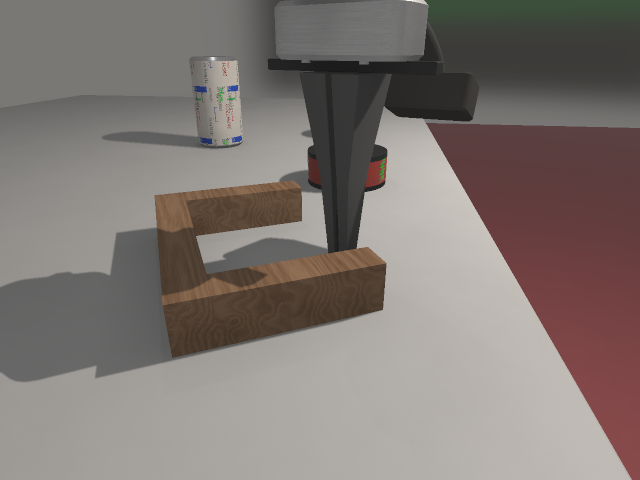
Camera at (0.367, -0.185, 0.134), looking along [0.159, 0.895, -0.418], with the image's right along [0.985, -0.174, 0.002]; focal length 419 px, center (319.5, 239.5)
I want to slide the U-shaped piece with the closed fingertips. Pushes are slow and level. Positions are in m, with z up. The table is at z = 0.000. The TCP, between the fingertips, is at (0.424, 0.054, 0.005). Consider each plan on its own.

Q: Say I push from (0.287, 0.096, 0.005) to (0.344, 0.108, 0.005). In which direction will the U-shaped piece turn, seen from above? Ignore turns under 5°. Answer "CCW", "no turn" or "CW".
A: CW

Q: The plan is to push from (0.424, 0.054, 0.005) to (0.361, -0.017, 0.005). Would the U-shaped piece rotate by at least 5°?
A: Yes.

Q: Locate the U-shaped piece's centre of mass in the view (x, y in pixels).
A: (226, 247)
